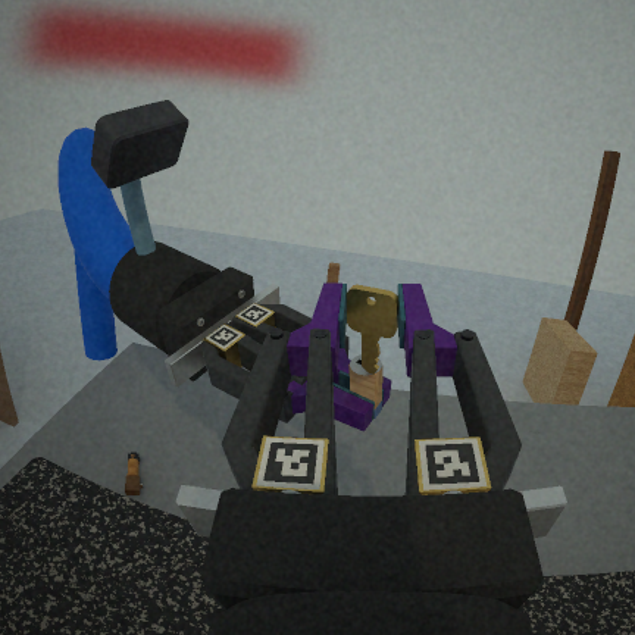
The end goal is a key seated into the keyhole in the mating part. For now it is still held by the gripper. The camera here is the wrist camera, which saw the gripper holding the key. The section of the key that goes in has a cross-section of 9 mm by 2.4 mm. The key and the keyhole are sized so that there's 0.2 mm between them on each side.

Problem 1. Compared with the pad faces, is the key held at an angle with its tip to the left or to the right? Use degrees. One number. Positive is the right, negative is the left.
0
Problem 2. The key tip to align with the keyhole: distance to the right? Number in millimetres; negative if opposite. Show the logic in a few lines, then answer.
Tip at [371, 371], keyhole at [365, 364]
Gap along the axis ≈ 0.6 mm
Pushed straight in, it lands at [371, 372]
Its miss has a component of 5.8 px to the right
Scale that way ≈ 2.18 px/mm
Offset = 5.8 / 2.18 = 2.7 mm
Answer: -2.7
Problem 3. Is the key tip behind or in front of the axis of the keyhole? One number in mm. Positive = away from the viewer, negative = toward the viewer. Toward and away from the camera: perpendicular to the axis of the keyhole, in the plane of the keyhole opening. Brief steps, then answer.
Tip at [371, 371], keyhole at [365, 364]
Gap along the axis ≈ 0.6 mm
Pushed straight in, it lands at [371, 372]
Its miss has a component of 8.2 px toward the viewer
Scale that way ≈ 1.45 px/mm
Offset = 8.2 / 1.45 = 5.7 mm
Answer: -5.7
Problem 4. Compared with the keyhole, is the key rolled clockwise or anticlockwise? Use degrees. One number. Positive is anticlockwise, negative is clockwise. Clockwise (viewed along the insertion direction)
10
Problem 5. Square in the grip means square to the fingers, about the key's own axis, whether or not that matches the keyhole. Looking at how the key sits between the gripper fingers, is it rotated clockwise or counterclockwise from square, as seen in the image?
Clockwise
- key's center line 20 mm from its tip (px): [372, 337]
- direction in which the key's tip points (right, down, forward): [-0.02, 0.87, 0.50]
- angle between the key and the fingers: 90°
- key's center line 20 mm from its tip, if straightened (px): [371, 337]
